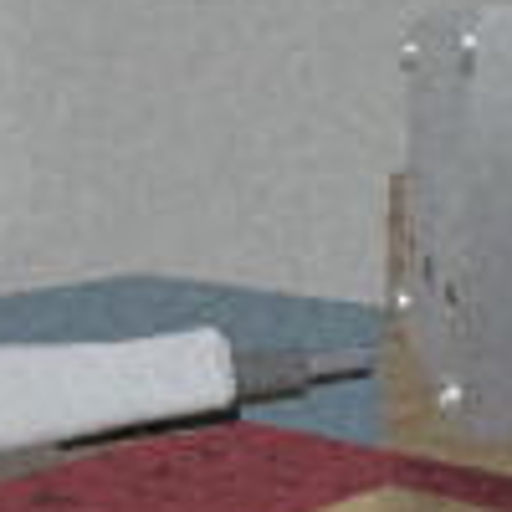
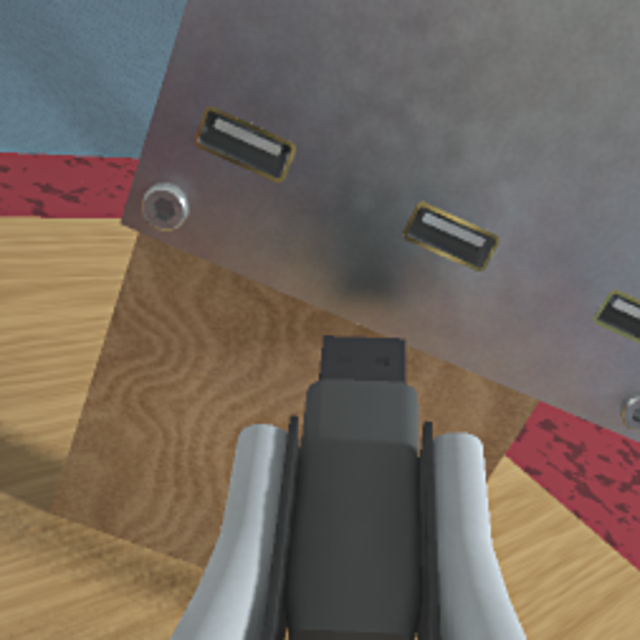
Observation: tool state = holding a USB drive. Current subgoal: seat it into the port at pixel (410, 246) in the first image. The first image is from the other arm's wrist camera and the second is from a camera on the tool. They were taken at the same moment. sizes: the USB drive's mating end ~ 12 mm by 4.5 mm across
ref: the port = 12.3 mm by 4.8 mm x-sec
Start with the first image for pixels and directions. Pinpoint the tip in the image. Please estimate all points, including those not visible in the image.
x=369, y=360
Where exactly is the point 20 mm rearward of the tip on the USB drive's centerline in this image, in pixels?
x=260, y=378
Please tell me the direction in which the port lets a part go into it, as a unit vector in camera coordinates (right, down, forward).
[1.00, 0.00, 0.05]
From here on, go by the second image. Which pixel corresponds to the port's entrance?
x=245, y=145
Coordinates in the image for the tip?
x=364, y=348
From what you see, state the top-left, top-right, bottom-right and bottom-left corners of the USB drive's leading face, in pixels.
x=322, y=334, x=406, y=337, x=404, y=362, x=322, y=359
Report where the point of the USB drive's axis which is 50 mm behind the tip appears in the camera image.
x=351, y=629
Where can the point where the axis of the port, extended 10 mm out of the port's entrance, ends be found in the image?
x=235, y=166
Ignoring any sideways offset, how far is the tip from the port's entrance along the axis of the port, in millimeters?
9 mm
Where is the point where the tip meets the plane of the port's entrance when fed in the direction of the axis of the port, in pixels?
x=365, y=320
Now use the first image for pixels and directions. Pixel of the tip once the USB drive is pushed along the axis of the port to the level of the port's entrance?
x=421, y=360
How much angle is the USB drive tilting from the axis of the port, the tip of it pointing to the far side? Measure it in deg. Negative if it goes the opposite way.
+2
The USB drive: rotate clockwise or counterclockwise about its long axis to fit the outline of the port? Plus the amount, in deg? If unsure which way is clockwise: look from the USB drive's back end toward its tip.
Clockwise, 22°
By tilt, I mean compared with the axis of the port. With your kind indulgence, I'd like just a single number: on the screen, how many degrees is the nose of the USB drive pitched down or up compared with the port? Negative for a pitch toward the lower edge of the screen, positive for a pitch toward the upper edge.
+9°
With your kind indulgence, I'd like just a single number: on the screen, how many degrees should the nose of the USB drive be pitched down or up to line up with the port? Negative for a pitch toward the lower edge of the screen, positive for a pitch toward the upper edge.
-9°
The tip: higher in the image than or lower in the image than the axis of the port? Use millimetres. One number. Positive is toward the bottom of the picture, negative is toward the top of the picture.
+21
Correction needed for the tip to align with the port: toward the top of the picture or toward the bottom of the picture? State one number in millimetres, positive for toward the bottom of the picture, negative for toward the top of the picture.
-21
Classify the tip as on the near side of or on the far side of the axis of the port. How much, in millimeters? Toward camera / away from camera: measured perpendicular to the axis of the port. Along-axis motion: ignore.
Near side, 23 mm
